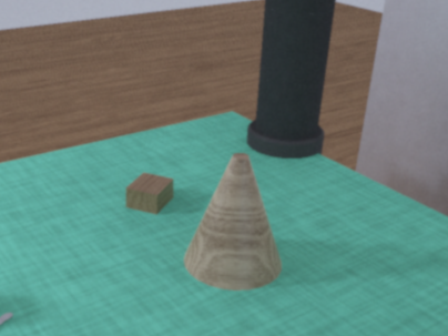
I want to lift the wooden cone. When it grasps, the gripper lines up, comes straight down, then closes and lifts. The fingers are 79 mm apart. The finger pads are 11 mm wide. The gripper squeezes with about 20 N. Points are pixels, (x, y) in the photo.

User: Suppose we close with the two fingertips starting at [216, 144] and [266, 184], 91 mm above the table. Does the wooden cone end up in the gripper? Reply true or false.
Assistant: true
